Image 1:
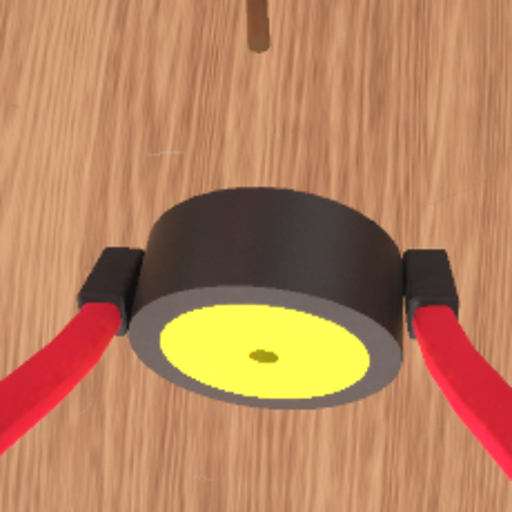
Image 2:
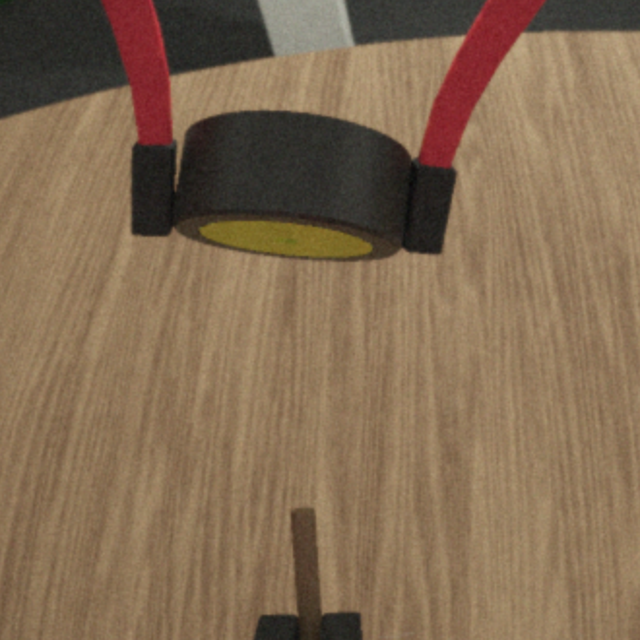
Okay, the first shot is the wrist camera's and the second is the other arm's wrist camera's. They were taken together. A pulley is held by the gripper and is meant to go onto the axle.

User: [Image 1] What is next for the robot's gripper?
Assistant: Swing the pulley's tail end 9° to the right and 2° nearer to the camera, pivoting on its leading end. Shift the pulley 5.4 mm nearer to the camera. Then slide it straight on.
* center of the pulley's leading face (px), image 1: (274, 262)
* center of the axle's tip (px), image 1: (259, 44)
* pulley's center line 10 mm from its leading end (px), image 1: (268, 313)
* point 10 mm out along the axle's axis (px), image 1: (260, 77)
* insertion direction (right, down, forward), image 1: [-0.10, -0.68, 0.72]
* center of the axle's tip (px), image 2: (302, 510)
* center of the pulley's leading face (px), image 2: (285, 240)
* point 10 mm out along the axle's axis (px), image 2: (299, 457)
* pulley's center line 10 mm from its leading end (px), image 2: (292, 190)
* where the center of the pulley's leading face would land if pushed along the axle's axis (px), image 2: (299, 504)
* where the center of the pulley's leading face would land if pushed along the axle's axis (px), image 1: (261, 63)
